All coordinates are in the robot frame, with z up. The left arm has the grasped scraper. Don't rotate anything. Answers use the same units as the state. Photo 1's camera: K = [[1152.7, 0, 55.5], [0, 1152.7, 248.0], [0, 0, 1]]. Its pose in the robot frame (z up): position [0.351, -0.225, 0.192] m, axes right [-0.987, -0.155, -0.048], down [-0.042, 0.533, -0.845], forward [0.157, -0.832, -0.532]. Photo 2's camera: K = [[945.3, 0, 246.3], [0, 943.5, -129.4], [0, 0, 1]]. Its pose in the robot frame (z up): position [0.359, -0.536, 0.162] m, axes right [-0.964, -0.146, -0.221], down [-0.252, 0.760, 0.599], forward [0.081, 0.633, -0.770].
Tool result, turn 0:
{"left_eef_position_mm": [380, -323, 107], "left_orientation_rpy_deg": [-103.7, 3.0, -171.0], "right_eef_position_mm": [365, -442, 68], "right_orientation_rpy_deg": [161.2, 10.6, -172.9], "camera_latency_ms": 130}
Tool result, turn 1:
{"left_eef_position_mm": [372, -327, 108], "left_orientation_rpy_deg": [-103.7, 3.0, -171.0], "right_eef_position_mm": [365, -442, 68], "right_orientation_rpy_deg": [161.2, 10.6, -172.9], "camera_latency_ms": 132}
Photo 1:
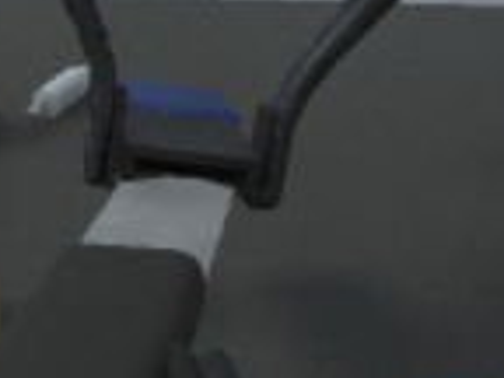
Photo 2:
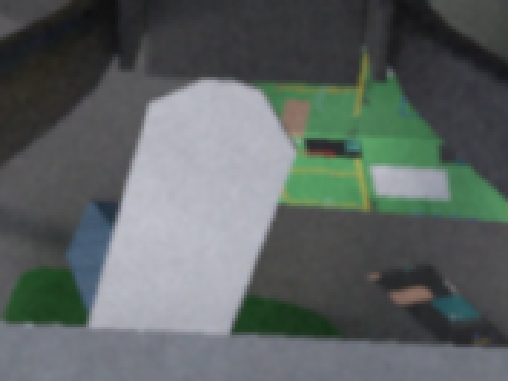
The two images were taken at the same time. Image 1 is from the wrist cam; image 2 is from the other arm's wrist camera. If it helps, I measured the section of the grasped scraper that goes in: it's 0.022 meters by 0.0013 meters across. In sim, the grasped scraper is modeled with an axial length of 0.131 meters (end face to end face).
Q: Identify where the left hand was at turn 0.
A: [380, -323, 107]
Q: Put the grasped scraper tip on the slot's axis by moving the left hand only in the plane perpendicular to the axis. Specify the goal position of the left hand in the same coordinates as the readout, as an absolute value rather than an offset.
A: [370, -328, 109]
